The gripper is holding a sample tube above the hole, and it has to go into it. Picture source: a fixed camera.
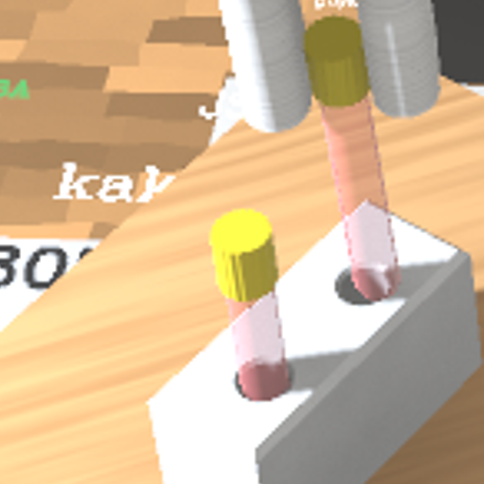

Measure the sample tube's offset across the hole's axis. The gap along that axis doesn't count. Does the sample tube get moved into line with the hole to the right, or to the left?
left
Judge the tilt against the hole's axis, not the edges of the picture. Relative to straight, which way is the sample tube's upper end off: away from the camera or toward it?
Its upper end is off toward the camera.
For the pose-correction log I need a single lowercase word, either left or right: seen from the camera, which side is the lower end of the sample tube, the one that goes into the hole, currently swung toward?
right
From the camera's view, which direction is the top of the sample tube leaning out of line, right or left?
Left
